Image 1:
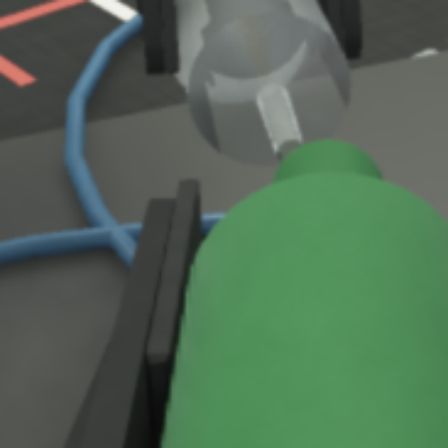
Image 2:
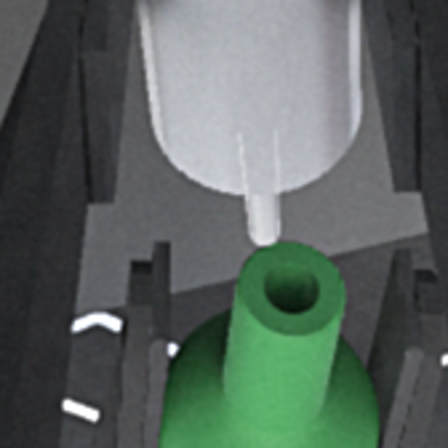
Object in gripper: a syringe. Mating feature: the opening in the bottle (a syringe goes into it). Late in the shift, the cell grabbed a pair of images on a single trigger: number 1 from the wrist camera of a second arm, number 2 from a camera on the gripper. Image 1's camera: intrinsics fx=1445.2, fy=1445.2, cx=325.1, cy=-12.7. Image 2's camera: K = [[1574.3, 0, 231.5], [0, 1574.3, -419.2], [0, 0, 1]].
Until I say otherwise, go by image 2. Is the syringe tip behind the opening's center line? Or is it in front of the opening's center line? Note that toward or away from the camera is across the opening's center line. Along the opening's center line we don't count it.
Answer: in front
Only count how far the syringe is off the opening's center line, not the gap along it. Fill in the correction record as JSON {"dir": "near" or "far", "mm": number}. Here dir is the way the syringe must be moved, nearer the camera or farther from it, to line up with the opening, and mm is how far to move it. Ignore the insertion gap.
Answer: {"dir": "far", "mm": 0.9}
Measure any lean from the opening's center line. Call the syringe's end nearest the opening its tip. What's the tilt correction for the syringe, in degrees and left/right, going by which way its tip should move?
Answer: 8° left
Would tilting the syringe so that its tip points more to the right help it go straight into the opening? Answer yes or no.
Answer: no
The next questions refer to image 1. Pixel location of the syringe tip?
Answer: [291, 152]
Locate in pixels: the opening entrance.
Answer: [327, 191]
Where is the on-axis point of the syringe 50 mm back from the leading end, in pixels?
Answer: [245, 16]
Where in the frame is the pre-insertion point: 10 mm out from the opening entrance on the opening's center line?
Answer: [326, 151]
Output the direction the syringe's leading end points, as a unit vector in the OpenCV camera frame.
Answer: [0.15, 0.27, -0.95]
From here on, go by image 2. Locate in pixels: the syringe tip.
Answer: [264, 232]
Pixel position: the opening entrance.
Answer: [291, 288]
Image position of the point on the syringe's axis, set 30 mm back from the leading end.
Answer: [251, 30]
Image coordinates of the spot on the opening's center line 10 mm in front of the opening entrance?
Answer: [302, 230]
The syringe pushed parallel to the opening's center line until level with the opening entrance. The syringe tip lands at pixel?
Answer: [255, 287]
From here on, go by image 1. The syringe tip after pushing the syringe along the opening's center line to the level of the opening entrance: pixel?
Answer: [290, 191]
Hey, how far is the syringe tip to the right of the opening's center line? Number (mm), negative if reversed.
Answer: -3.8
